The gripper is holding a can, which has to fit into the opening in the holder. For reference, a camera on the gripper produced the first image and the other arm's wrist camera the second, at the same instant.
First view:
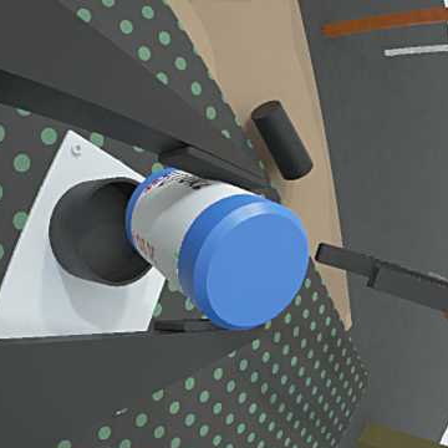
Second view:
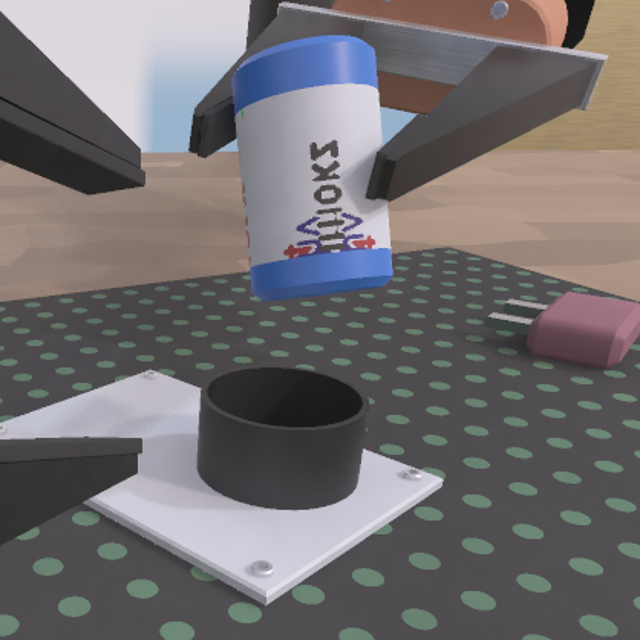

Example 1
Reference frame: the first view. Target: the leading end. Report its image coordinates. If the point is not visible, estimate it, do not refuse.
x=170, y=214

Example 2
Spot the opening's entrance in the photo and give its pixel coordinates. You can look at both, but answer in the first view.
x=121, y=231

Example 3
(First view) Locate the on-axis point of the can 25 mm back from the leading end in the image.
x=205, y=237

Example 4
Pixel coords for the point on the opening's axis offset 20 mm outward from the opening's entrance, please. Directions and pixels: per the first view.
x=154, y=233

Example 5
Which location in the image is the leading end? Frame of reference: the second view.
x=321, y=293

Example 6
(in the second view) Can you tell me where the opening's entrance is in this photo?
x=283, y=395

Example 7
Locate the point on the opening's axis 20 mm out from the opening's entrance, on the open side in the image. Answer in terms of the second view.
x=291, y=316

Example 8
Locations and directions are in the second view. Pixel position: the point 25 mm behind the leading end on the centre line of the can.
x=311, y=181

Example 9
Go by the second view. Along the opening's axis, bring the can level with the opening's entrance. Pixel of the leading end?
x=309, y=400

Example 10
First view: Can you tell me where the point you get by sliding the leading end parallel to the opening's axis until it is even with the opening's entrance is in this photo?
x=124, y=214

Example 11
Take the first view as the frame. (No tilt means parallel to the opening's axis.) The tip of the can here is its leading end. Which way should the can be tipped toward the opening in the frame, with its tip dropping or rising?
dropping

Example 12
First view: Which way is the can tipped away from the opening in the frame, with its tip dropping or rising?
rising

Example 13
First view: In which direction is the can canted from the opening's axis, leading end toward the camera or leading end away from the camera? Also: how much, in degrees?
15° away

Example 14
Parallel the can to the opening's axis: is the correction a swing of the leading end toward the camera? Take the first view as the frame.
Yes

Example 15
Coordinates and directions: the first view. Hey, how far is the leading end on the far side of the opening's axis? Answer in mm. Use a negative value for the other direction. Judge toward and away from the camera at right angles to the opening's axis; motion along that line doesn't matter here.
1

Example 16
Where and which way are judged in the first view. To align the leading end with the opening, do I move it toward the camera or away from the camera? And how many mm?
1 mm toward

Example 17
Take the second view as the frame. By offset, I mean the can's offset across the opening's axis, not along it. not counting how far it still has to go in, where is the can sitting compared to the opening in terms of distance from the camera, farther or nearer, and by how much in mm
nearer, 2 mm

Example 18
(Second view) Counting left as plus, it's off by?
-6 mm

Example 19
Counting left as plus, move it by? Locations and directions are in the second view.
6 mm
